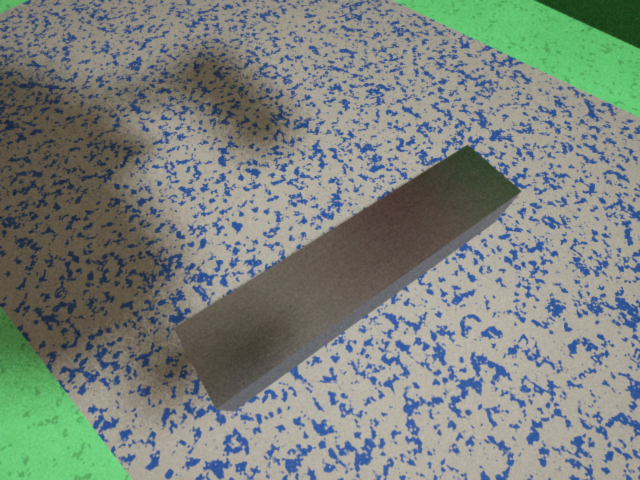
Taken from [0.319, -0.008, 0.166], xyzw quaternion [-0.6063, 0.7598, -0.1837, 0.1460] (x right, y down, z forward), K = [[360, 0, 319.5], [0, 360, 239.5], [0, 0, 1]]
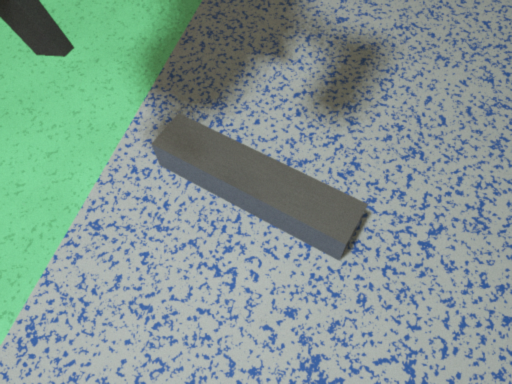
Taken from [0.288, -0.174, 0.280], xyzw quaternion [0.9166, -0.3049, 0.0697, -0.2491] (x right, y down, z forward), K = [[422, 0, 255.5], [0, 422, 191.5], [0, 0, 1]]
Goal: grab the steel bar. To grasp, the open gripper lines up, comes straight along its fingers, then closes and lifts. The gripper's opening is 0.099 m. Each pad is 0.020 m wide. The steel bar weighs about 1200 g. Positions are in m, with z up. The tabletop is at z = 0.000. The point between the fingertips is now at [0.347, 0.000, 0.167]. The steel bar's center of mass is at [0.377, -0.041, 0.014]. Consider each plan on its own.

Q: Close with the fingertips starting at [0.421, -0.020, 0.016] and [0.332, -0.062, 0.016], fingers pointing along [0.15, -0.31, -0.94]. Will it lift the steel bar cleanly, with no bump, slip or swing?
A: Yes.

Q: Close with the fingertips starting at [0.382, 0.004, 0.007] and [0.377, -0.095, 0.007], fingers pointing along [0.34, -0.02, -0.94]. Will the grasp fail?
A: Yes.

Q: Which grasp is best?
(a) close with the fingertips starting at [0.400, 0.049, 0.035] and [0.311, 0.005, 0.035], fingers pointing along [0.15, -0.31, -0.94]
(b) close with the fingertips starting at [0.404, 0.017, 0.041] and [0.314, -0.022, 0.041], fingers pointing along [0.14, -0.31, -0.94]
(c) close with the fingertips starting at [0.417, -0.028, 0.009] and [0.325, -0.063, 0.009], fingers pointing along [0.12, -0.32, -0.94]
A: (c)

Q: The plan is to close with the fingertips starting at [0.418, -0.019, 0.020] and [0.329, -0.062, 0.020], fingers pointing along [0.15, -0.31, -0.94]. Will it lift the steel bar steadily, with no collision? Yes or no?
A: Yes

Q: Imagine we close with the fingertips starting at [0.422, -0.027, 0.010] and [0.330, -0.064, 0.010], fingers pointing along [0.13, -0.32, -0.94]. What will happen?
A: It's held firmly, and lifts cleanly.

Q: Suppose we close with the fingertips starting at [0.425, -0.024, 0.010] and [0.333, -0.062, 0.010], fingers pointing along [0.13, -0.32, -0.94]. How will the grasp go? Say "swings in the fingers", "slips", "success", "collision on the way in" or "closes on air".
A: success
